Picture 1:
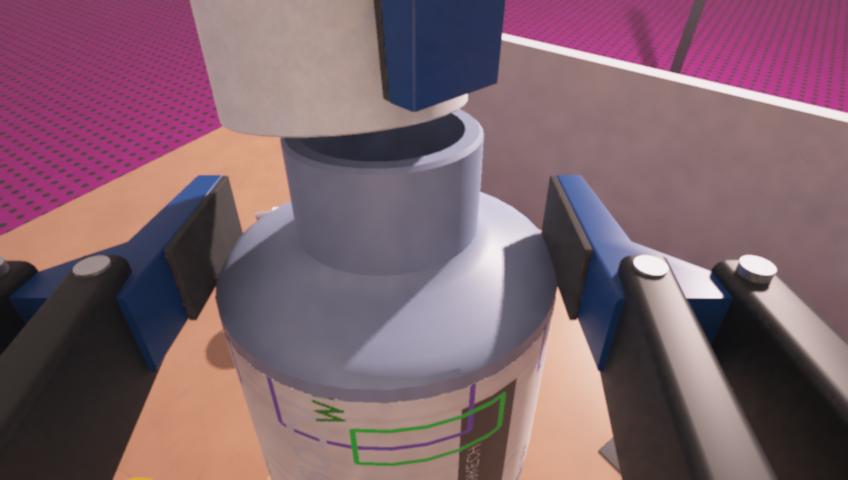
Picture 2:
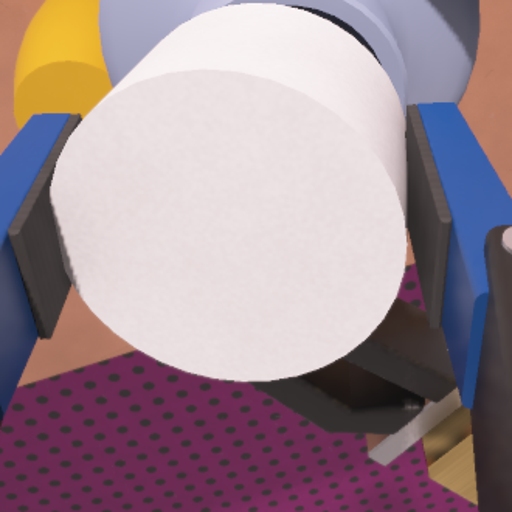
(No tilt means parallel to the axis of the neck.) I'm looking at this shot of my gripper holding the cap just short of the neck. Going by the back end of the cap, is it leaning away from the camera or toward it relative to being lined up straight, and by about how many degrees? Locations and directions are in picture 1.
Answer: Away from the camera, 8°

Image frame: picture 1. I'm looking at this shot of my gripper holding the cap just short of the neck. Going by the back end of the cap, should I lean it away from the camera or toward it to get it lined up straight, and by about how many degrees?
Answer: Toward the camera, 8°

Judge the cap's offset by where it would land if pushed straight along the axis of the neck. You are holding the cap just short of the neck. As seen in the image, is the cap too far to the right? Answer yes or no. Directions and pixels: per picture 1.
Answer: No

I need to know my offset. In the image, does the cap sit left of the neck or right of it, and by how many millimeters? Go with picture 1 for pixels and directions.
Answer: Left of it, 5.9 mm

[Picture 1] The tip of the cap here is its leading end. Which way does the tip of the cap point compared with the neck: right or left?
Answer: Right

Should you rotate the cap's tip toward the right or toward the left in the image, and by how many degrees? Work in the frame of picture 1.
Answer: Toward the left, 2°
